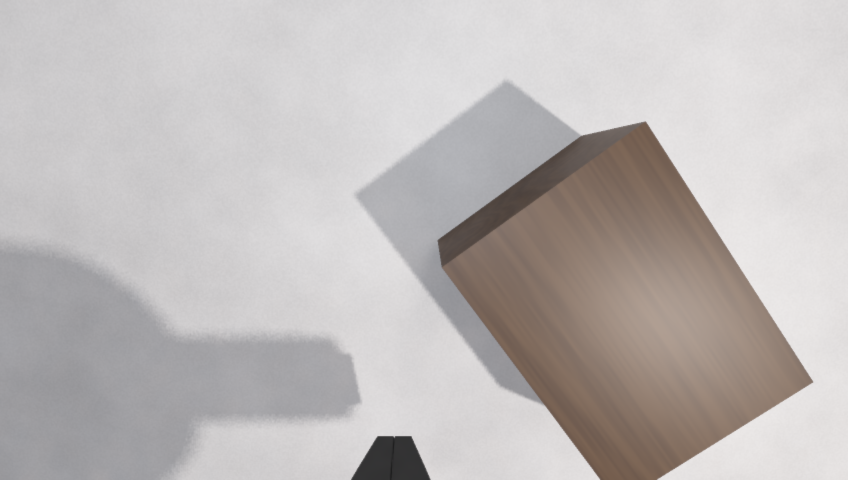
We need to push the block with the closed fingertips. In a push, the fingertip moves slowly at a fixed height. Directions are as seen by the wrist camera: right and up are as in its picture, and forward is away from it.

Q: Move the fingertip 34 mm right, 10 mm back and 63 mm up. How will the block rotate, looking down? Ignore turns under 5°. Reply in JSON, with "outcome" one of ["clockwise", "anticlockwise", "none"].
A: {"outcome": "clockwise"}
